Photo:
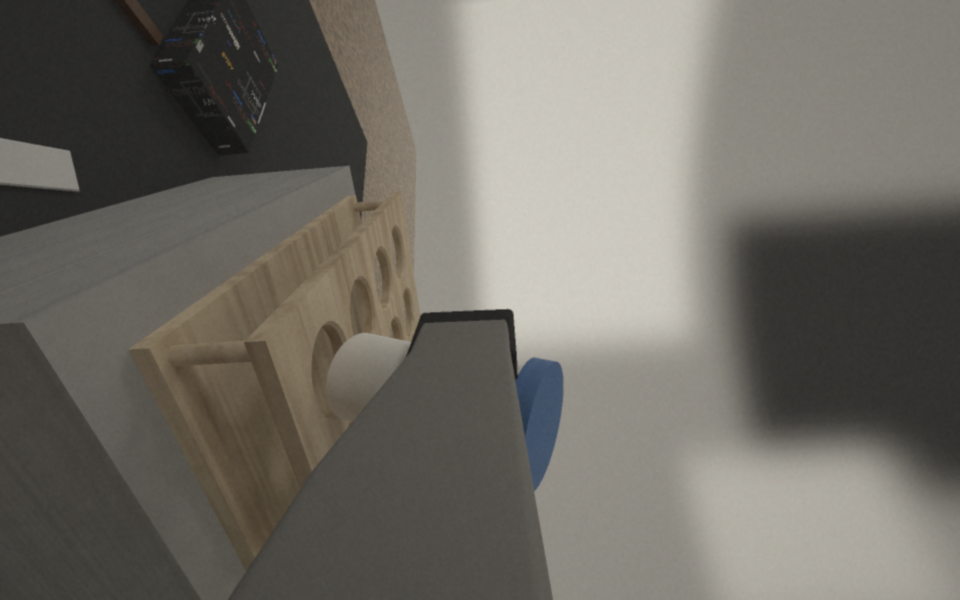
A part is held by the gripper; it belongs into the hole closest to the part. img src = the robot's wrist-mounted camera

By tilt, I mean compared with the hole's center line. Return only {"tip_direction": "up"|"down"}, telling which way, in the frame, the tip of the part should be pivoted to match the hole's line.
{"tip_direction": "down"}

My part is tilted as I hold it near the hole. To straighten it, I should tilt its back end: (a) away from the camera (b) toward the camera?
a

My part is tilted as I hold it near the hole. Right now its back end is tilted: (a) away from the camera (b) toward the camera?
b

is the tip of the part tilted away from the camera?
yes

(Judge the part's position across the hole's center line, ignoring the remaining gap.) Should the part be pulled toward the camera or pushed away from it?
pulled

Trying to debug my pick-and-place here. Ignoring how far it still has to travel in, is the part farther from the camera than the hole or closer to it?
Farther

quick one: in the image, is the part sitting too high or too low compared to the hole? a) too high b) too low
b

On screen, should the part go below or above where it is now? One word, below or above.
above

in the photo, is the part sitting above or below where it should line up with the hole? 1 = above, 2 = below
2
